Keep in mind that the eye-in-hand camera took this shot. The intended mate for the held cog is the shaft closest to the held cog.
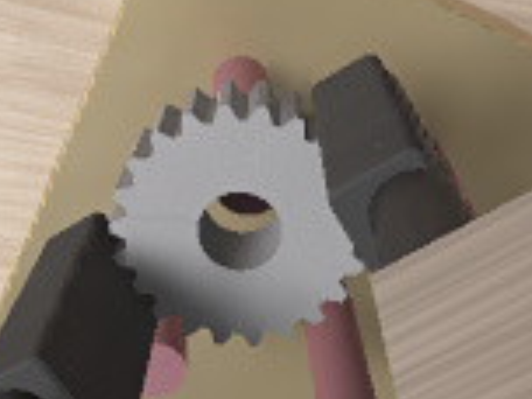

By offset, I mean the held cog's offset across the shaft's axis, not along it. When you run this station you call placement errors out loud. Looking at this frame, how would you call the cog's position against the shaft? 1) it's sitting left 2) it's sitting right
1
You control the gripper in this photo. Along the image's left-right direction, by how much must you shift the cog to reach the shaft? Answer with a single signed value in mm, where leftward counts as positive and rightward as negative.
-1.3 mm
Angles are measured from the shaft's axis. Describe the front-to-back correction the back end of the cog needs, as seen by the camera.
Leaning away from the camera
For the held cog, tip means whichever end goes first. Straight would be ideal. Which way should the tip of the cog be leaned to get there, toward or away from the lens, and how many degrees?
Toward the lens, 7°
